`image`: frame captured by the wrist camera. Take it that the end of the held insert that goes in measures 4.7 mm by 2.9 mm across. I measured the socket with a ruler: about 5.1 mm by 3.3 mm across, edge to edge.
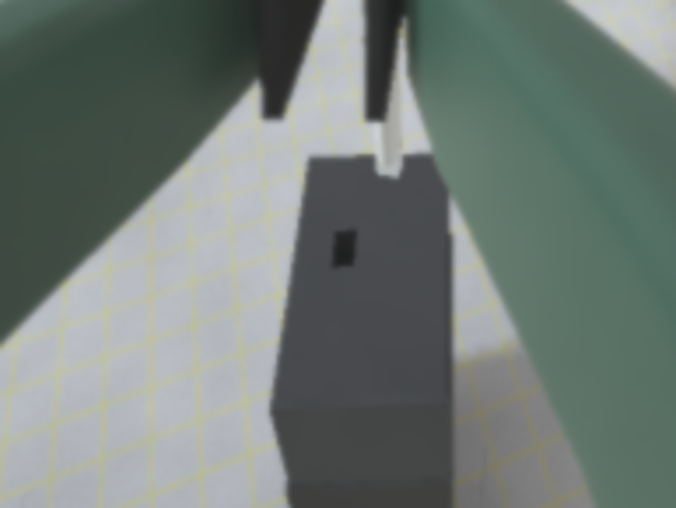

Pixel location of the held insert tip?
(390, 159)

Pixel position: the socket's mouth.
(344, 248)

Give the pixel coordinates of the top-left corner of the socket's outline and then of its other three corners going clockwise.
(335, 230), (357, 229), (353, 266), (331, 267)

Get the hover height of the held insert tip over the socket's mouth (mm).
21.7 mm

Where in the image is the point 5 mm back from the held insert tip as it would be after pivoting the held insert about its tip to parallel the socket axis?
(389, 137)

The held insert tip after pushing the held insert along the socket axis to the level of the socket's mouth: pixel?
(395, 246)

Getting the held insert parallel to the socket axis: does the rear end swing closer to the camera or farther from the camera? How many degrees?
0.0°
